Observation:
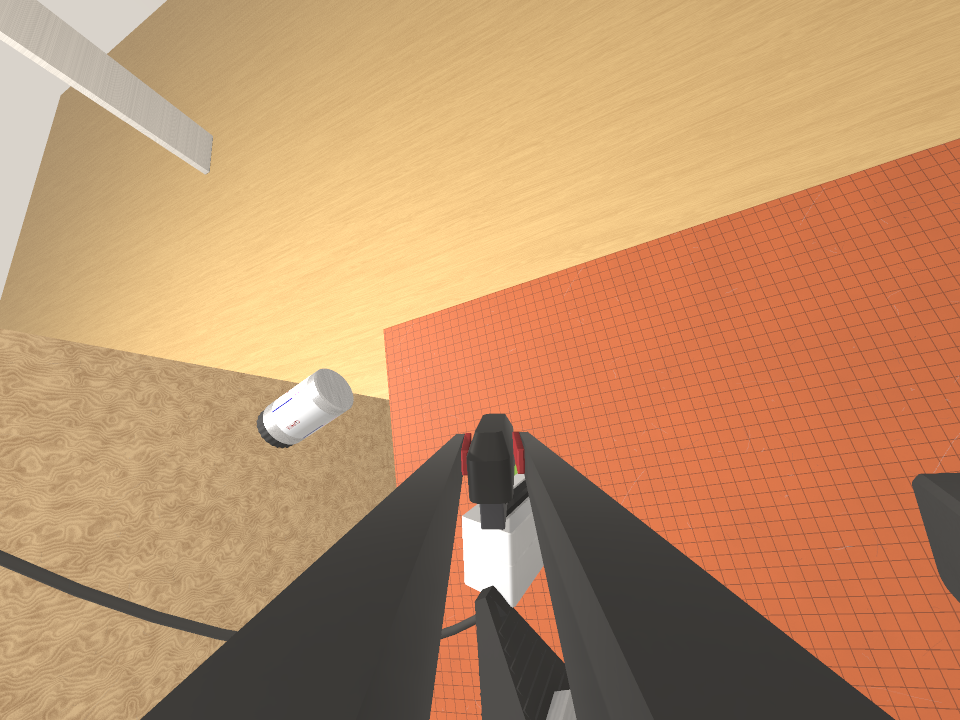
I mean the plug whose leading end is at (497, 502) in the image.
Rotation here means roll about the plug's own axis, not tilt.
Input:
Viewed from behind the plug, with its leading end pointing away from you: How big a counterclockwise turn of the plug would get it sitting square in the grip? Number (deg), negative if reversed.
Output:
+6
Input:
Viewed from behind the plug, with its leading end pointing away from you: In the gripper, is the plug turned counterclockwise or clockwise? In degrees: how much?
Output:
clockwise, 6°
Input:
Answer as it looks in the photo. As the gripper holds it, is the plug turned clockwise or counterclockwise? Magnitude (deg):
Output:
clockwise, 6°
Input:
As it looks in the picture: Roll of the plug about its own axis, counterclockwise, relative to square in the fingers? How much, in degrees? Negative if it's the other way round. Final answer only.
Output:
-6
